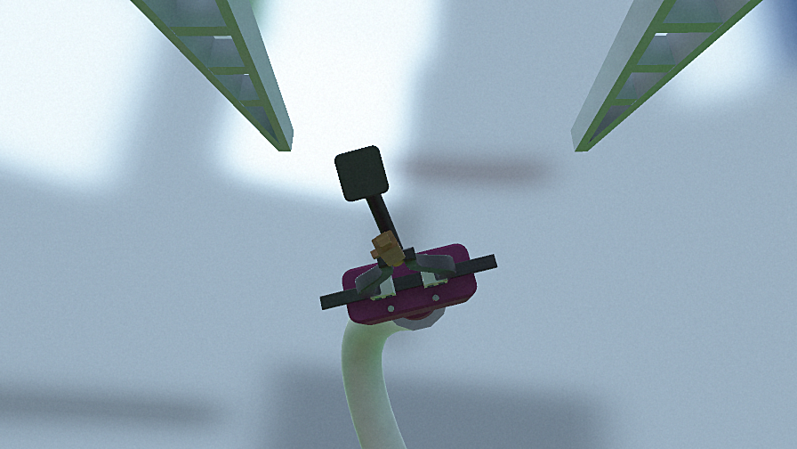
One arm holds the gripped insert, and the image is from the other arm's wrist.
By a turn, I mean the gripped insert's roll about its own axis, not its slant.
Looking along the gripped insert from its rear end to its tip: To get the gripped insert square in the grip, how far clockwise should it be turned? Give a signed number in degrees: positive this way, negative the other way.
-14.7
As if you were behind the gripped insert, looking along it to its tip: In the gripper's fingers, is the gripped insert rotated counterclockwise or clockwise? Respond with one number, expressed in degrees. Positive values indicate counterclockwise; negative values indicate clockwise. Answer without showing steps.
-14.7
